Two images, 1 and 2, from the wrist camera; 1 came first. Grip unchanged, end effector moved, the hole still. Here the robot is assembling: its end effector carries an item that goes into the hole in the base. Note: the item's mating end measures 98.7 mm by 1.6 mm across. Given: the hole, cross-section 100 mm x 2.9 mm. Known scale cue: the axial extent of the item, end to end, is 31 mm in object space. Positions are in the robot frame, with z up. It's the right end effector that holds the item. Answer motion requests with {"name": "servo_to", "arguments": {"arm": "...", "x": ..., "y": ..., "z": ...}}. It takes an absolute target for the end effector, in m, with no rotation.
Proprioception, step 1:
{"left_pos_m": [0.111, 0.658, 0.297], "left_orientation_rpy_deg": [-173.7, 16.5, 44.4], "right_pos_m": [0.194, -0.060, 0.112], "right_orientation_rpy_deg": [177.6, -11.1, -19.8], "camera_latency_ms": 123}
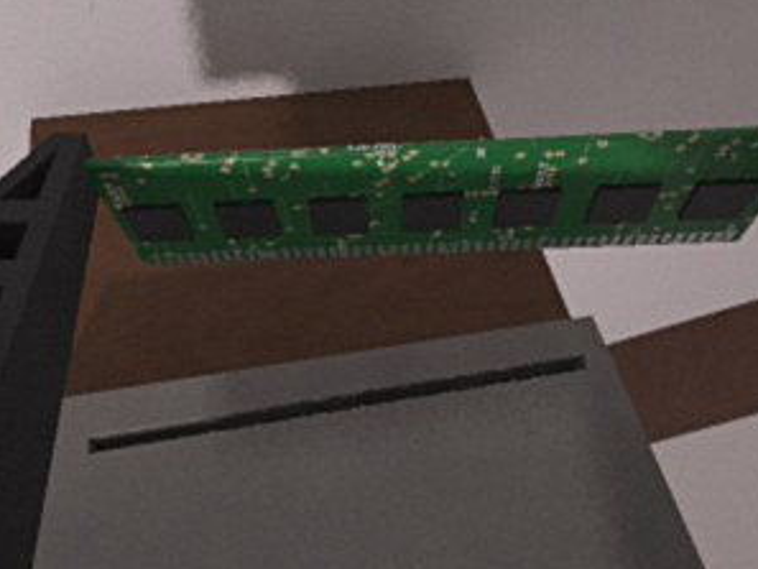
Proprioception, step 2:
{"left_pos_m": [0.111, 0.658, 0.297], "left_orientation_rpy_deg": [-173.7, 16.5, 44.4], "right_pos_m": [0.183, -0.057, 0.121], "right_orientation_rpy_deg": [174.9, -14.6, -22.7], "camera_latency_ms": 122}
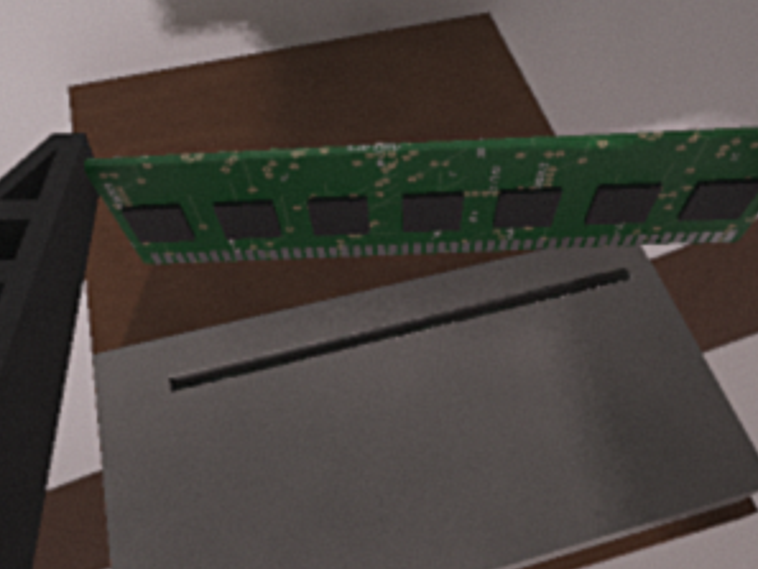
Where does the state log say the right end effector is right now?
[0.183, -0.057, 0.121]
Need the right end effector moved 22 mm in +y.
{"name": "servo_to", "arguments": {"arm": "right", "x": 0.183, "y": -0.035, "z": 0.121}}
